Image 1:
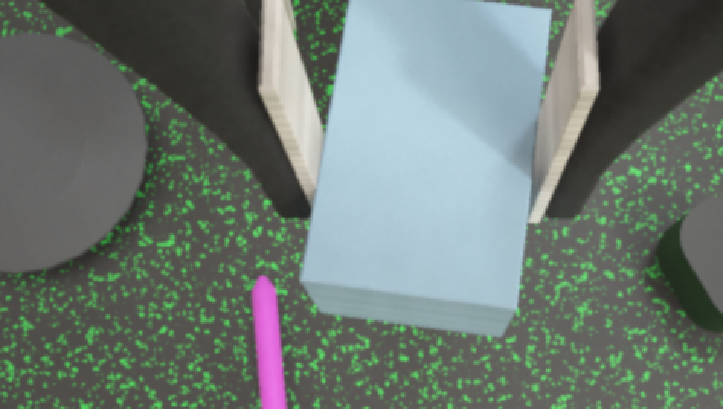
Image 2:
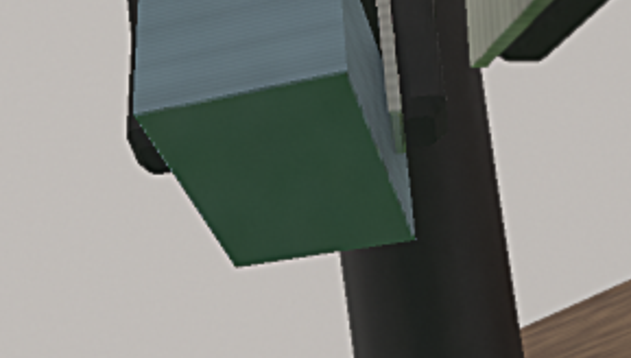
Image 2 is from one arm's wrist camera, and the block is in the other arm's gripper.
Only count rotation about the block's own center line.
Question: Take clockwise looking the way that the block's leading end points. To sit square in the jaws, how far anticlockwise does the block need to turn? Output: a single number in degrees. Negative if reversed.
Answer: +8

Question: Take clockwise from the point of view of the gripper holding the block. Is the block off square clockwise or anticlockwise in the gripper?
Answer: Clockwise

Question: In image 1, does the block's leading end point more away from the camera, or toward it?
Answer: Away

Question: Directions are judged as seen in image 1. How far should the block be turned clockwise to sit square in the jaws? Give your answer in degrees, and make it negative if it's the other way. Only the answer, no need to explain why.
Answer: -8
